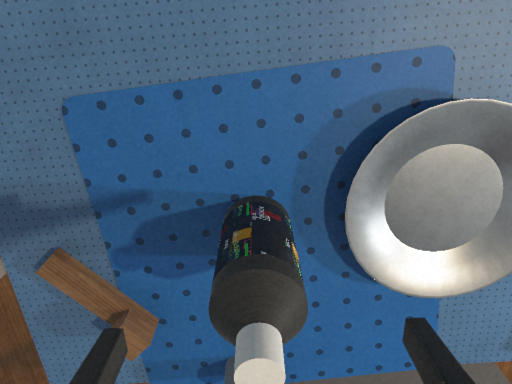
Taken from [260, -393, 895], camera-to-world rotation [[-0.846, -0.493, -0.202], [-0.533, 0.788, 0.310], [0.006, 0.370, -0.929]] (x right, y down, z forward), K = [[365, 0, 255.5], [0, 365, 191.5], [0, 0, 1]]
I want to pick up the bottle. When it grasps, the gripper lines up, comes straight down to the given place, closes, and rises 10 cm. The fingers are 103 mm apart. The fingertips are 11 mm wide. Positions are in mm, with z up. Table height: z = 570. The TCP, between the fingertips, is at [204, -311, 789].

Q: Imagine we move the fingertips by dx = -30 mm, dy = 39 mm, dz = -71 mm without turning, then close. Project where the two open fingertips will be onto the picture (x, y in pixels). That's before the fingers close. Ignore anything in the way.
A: [182, 315] and [353, 309]

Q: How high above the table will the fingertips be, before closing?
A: 148 mm

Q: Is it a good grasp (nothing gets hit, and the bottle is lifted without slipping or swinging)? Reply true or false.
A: false

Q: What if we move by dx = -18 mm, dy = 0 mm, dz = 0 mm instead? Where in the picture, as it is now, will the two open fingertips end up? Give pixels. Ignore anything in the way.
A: [169, 359] and [440, 349]

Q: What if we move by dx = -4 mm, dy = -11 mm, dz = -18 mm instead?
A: [159, 292] and [411, 283]

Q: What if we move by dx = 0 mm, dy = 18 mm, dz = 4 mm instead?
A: [102, 378] and [375, 368]

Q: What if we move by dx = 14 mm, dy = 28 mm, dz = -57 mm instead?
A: [113, 283] and [307, 276]

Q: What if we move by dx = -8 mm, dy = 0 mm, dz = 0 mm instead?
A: [145, 348] and [419, 338]

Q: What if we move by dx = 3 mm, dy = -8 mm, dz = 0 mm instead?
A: [127, 321] and [411, 311]

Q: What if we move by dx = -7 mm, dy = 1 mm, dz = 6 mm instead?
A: [136, 360] and [421, 351]

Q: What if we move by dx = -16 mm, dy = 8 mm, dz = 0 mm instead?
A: [155, 370] and [422, 361]
